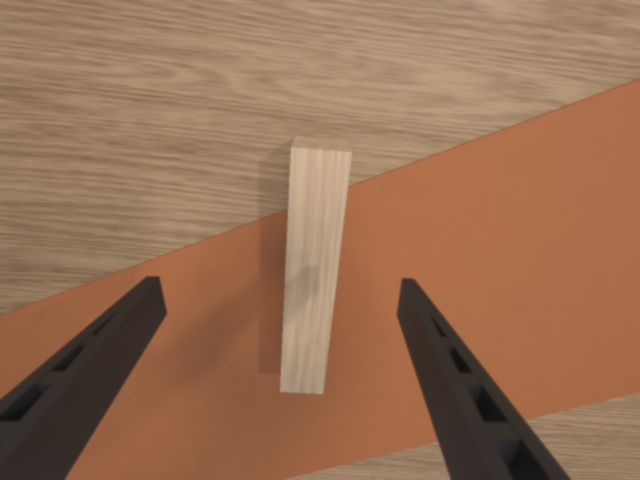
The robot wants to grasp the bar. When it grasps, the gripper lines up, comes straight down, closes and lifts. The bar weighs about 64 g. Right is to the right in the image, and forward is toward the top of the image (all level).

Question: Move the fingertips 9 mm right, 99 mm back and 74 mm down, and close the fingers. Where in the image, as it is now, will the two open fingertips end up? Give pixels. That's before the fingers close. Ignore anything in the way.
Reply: (257, 359) and (372, 360)

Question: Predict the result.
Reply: It's held firmly, and lifts cleanly.
